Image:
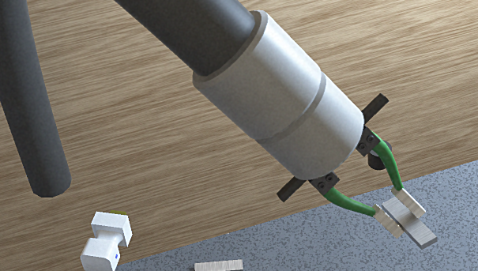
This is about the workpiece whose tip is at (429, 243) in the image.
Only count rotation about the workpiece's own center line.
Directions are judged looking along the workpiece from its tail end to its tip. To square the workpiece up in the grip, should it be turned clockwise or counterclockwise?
clockwise
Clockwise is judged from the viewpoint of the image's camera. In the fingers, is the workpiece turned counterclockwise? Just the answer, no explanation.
no
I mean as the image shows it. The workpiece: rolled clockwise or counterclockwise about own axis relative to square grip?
clockwise
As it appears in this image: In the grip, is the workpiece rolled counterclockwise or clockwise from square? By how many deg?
clockwise, 25.4°
